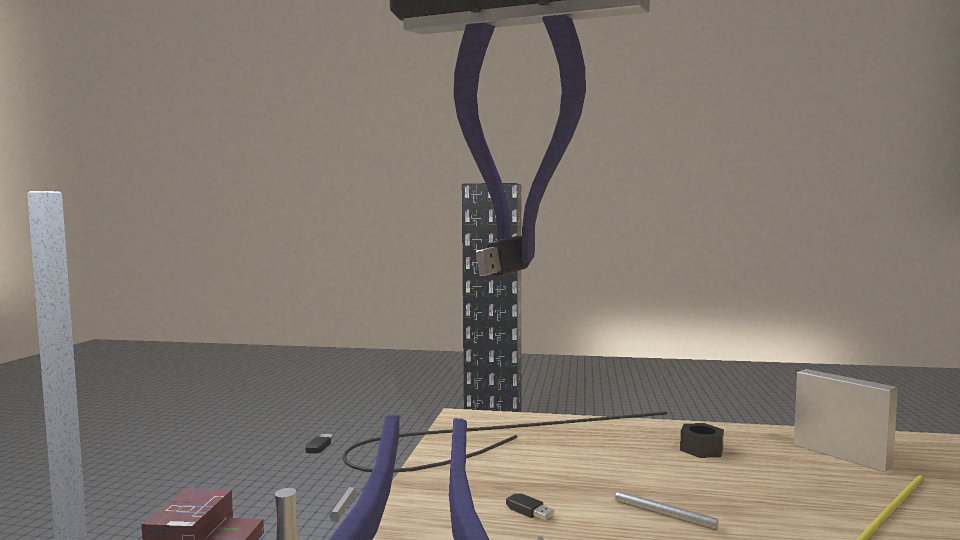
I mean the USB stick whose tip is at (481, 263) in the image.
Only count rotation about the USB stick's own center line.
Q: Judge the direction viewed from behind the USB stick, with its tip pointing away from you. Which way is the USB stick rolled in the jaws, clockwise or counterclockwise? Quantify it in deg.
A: Clockwise, 12°

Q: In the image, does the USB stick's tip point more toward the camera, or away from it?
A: Toward

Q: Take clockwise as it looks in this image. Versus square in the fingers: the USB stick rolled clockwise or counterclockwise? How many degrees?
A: Counterclockwise, 12°

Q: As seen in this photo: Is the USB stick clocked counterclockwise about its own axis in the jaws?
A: Yes

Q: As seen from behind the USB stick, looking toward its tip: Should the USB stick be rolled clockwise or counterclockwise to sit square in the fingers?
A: Counterclockwise
